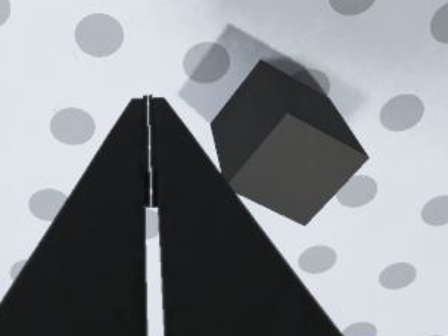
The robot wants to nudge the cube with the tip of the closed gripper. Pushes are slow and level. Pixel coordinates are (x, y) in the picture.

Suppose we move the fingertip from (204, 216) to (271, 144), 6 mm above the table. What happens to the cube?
It slides, and turns counterclockwise by about 30° (seen from above).
